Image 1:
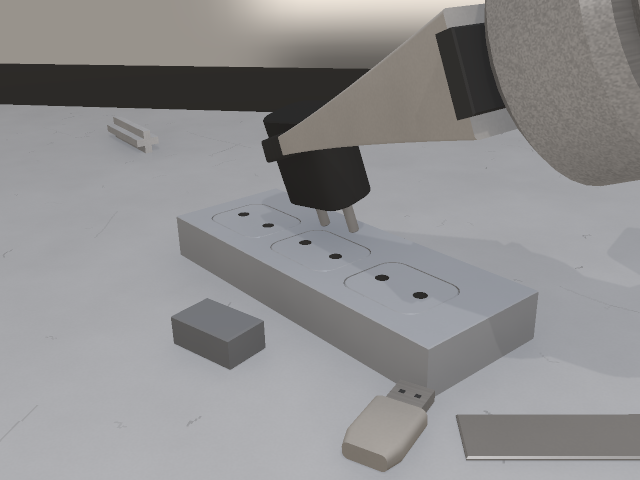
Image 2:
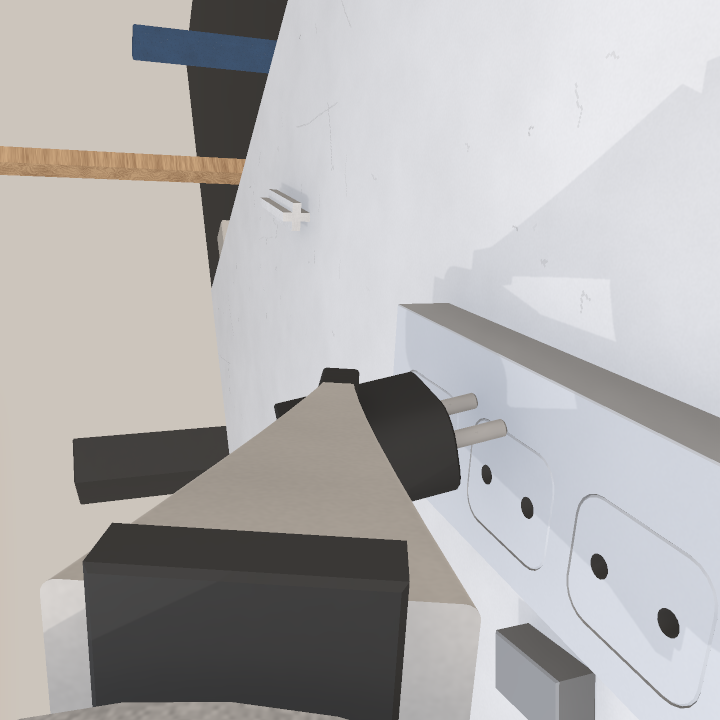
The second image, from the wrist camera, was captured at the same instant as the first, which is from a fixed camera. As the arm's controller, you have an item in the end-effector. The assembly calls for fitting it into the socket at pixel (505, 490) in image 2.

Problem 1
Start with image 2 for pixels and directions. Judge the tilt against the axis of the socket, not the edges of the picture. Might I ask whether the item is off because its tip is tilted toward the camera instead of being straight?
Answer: Yes
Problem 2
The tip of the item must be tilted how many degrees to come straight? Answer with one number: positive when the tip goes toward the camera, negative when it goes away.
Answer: -13°
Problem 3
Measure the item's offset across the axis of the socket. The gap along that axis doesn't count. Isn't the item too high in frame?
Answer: Yes
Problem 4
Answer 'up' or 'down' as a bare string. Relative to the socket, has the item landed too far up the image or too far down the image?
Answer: up
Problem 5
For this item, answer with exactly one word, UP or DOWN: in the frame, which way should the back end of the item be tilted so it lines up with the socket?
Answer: UP
